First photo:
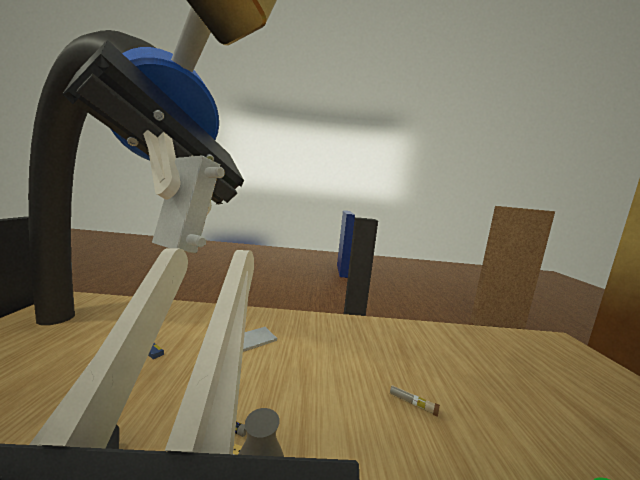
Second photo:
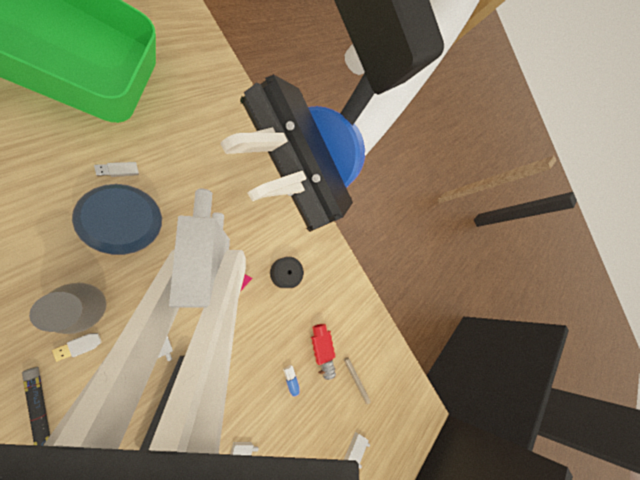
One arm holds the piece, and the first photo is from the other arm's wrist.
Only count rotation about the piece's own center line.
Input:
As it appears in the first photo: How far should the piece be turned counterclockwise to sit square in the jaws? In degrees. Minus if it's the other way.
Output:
-15
